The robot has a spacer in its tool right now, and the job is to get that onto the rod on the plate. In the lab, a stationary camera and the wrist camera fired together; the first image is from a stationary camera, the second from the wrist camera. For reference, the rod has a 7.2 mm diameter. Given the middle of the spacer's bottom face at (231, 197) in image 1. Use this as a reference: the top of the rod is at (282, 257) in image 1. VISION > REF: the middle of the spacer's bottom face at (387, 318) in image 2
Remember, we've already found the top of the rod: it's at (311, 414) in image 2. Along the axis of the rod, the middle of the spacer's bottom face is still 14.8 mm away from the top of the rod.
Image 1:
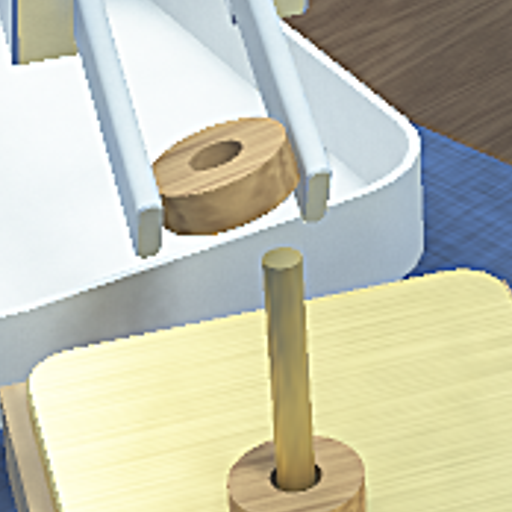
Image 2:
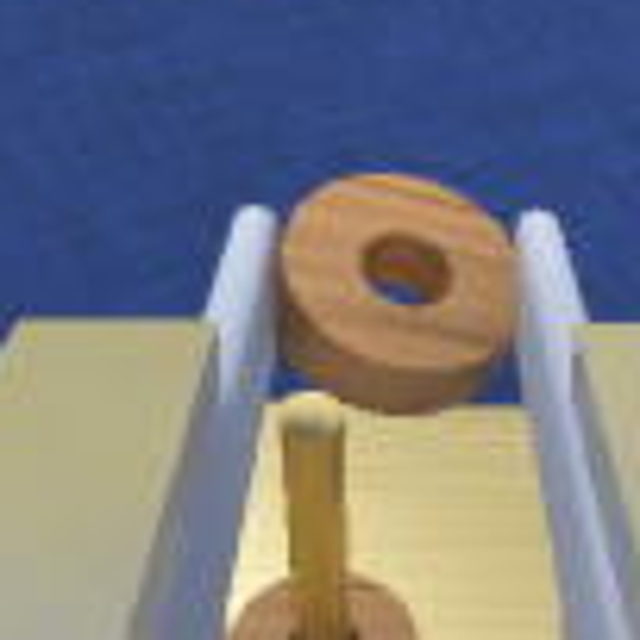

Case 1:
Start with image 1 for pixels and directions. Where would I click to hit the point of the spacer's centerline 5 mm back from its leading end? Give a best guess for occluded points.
(222, 173)

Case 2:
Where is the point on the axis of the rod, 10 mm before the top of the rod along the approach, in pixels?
(279, 209)

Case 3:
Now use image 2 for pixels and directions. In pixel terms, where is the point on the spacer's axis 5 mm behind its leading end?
(398, 290)

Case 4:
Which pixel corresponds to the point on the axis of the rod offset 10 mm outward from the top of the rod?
(307, 352)

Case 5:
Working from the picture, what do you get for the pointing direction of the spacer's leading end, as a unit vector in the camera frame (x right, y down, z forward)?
[-0.30, 0.56, 0.77]

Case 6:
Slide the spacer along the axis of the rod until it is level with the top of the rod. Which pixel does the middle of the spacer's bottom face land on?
(387, 410)

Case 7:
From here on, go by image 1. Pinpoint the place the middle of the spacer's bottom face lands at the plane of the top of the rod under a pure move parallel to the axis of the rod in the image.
(236, 269)

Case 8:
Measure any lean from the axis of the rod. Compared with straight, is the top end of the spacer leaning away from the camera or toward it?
Away

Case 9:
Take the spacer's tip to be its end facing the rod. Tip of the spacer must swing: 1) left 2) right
1

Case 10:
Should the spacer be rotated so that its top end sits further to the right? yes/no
yes

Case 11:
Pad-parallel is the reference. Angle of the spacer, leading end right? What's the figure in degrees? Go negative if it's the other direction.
+14

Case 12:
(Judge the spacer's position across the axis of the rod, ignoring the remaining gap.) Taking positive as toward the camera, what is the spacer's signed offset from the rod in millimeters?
+2 mm
